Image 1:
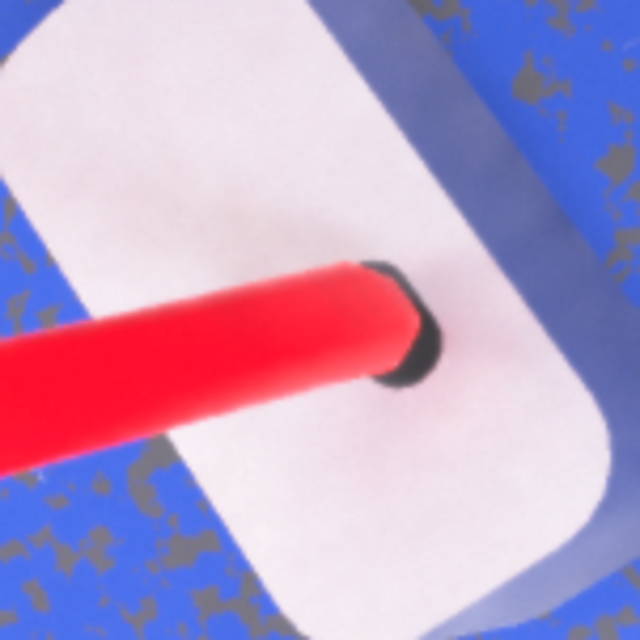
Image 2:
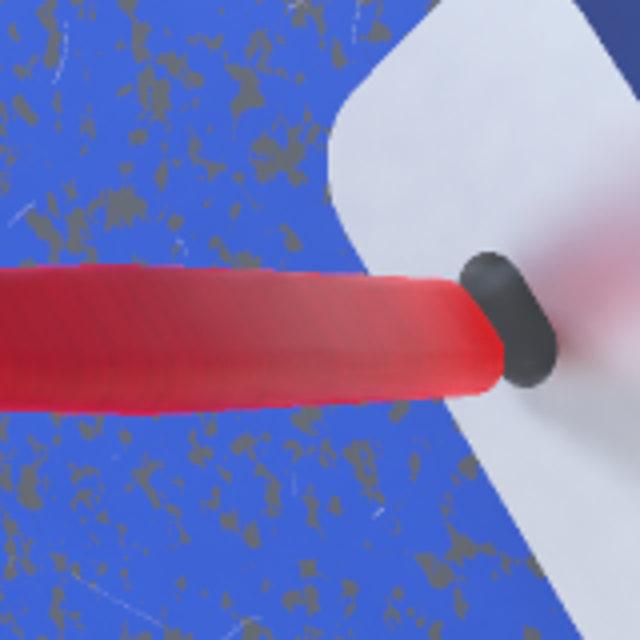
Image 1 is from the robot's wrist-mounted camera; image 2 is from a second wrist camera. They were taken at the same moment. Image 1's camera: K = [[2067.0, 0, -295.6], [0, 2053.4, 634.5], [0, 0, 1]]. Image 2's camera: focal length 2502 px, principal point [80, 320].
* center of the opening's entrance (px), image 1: [385, 324]
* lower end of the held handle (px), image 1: [393, 308]
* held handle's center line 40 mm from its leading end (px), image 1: [49, 395]
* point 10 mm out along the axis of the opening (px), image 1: [339, 318]
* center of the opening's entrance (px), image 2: [506, 319]
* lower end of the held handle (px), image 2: [475, 337]
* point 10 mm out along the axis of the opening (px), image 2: [426, 342]
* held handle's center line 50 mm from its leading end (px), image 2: [178, 339]
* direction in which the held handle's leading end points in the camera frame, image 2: [0.52, 0.00, 0.86]
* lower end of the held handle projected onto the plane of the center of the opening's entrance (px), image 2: [492, 332]
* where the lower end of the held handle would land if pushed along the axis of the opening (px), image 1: [402, 310]
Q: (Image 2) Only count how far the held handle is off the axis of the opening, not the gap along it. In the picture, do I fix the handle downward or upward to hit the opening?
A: Fix it upward in the picture.
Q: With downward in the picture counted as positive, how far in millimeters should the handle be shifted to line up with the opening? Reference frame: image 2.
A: -0.7 mm
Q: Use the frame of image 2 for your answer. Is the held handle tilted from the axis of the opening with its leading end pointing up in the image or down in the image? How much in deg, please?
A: down, 6 degrees
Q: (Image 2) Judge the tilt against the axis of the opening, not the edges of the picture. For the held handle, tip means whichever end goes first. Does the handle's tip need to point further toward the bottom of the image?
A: No
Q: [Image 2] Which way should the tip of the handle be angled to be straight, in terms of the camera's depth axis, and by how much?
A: Toward the camera, 19°
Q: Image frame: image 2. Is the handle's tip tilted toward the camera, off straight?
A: No.
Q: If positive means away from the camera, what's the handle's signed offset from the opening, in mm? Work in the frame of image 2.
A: +1.8 mm
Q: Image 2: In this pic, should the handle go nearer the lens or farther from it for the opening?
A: Nearer
